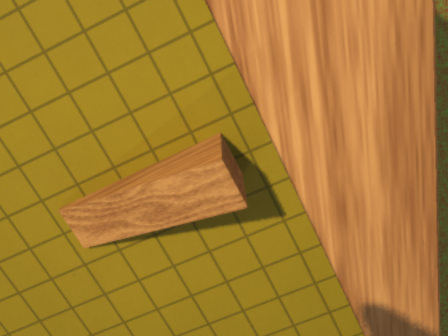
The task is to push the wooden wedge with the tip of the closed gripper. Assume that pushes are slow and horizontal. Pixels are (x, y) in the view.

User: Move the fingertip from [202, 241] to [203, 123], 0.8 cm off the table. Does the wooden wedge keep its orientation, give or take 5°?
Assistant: No
